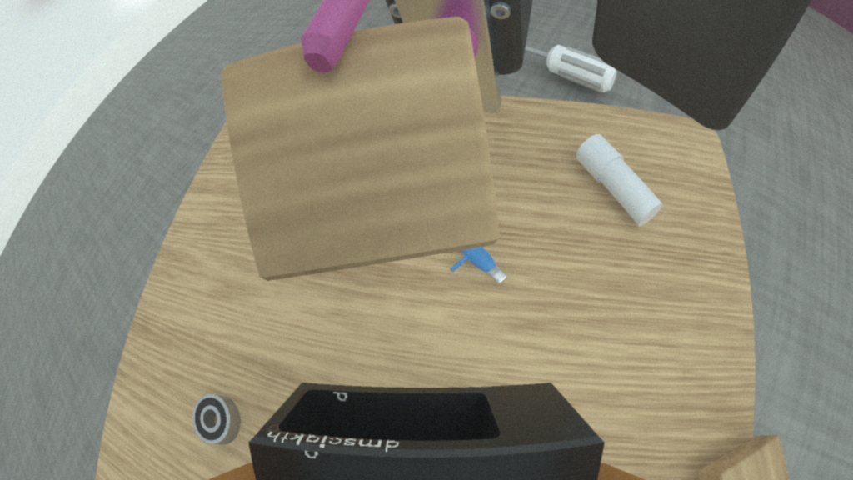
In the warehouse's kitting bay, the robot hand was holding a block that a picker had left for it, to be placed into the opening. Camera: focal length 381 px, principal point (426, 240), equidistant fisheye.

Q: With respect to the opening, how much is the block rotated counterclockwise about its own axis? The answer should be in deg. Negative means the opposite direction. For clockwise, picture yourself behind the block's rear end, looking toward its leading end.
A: +1.7

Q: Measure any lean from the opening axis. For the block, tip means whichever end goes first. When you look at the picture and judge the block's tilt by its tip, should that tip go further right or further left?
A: The tip should go further left.

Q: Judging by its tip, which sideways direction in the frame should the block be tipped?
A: Left

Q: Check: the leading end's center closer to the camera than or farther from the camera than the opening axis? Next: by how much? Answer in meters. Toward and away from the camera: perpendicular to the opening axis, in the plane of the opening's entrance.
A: closer, 0.0020 m

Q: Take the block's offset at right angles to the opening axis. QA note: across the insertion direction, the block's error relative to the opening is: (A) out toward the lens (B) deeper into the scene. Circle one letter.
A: A

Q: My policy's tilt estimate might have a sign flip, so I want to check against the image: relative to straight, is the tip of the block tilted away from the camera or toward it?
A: The tip is tilted away from the camera.

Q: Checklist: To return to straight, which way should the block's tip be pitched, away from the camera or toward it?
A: The tip should be pitched 12.9° toward the camera.

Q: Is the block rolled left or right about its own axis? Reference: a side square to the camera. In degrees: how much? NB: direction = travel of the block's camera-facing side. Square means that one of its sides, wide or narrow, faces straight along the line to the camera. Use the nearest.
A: left, 6.7°

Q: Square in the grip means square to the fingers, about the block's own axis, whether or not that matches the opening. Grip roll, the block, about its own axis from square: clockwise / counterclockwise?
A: counterclockwise
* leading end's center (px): (379, 248)
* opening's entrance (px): (390, 413)
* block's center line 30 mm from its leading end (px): (350, 75)
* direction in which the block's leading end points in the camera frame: [0.15, 0.96, 0.23]
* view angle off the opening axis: 64.2°
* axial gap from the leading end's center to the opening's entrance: 0.0316 m
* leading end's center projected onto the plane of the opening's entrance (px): (383, 418)
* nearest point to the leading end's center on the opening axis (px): (388, 248)
